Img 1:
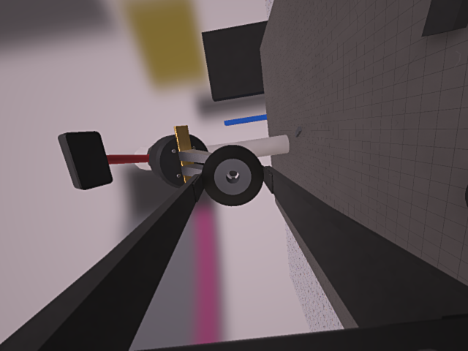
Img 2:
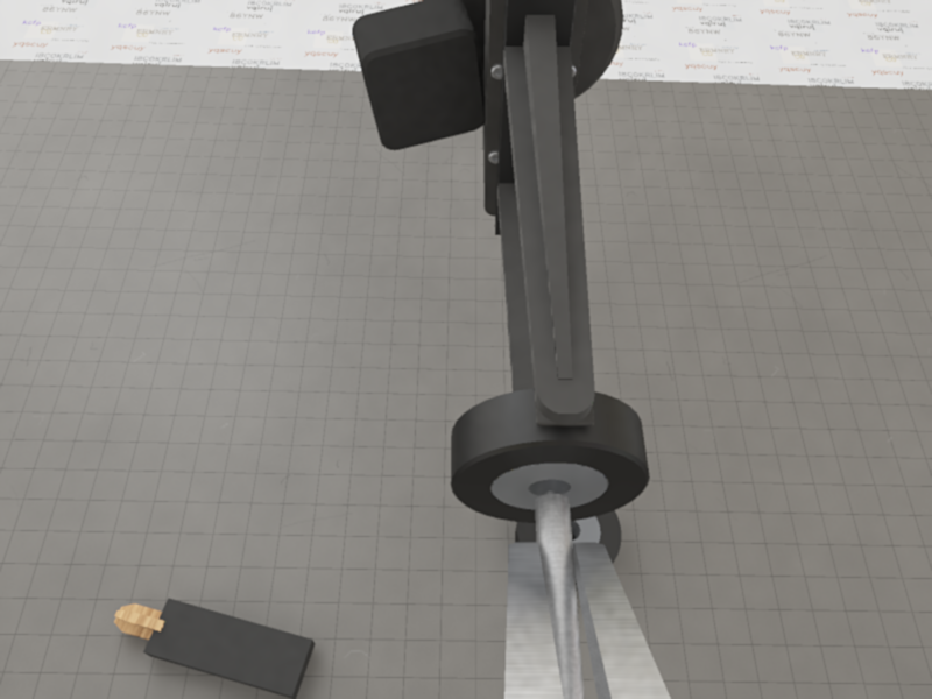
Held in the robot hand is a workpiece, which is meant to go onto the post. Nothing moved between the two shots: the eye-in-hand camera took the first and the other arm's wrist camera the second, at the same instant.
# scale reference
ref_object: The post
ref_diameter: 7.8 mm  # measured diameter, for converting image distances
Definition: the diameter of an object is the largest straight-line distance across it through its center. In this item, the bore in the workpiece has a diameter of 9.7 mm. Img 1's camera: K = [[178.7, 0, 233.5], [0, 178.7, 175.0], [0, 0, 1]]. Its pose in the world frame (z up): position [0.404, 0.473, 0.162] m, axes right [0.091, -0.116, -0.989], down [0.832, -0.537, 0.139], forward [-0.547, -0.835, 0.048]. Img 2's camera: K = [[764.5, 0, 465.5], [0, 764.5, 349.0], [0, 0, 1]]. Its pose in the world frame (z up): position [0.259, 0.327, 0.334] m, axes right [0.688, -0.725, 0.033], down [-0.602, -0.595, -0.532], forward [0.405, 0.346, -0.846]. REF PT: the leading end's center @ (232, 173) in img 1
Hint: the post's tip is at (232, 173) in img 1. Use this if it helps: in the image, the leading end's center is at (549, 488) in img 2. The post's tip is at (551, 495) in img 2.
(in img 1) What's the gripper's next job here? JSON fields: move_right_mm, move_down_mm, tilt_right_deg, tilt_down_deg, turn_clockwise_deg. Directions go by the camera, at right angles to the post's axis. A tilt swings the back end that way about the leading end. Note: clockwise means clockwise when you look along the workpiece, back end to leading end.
{"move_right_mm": 0.0, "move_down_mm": 0.3, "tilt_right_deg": 0, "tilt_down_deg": 0, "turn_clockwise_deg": 0}

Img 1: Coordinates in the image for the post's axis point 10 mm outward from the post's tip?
(232, 176)

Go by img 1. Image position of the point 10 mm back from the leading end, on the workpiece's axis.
(232, 176)

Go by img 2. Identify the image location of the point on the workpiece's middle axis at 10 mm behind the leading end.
(546, 448)

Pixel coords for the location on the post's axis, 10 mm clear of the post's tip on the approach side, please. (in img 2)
(548, 456)

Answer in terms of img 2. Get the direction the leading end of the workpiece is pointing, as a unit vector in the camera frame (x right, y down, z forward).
[0.00, 0.83, -0.55]

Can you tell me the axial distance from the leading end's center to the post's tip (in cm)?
0.2 cm

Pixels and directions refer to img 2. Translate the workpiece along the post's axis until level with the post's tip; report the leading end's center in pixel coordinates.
(550, 495)

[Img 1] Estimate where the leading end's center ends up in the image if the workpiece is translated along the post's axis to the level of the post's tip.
(232, 172)
